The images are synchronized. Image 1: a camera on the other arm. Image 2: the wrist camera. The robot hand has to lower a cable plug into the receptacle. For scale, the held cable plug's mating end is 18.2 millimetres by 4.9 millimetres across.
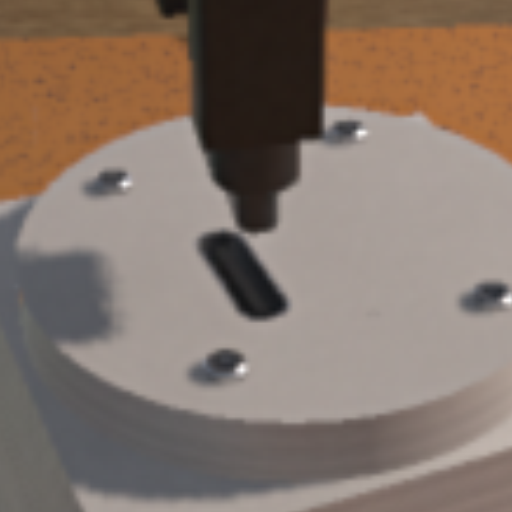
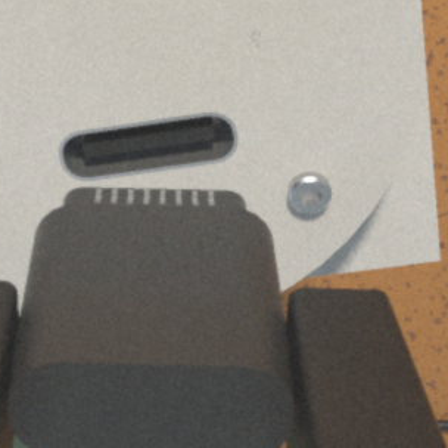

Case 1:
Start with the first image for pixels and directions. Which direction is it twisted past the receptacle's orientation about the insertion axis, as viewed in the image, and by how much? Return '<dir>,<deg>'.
clockwise,11

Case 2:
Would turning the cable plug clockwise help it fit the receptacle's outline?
No.

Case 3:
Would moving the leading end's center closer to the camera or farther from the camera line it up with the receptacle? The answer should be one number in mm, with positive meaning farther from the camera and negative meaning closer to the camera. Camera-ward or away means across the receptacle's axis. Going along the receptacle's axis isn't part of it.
0.7

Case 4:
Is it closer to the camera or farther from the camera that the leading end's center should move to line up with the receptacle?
farther

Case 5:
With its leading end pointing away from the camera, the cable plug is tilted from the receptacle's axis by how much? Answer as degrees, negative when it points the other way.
0
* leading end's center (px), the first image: (245, 191)
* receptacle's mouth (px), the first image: (241, 273)
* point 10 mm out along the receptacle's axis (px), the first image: (239, 204)
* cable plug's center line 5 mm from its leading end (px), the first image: (245, 155)
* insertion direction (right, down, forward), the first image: [-0.02, 0.88, 0.47]
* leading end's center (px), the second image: (154, 207)
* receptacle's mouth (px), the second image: (148, 147)
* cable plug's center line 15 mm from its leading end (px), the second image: (152, 309)
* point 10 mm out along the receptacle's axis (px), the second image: (146, 199)
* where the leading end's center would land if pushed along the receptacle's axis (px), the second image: (155, 142)
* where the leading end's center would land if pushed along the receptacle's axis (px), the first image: (247, 277)
